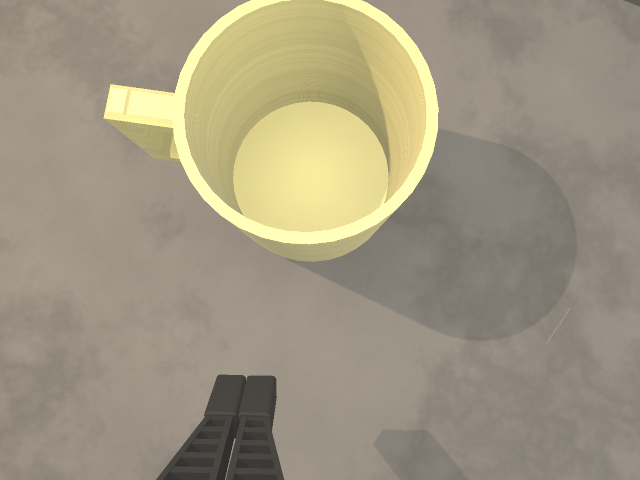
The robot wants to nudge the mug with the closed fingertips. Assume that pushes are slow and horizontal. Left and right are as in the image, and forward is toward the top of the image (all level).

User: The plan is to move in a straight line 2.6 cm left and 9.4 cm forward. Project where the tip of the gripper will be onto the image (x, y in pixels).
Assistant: [174, 95]

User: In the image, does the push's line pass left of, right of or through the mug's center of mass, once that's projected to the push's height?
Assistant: Left of it

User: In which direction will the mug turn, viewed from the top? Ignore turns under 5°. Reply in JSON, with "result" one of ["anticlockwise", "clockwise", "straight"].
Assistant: {"result": "clockwise"}

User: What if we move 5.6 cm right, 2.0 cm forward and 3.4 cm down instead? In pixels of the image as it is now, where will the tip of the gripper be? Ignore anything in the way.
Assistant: [406, 316]

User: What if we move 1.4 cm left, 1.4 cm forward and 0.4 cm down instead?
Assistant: [207, 339]

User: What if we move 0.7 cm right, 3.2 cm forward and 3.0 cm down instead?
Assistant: [280, 285]
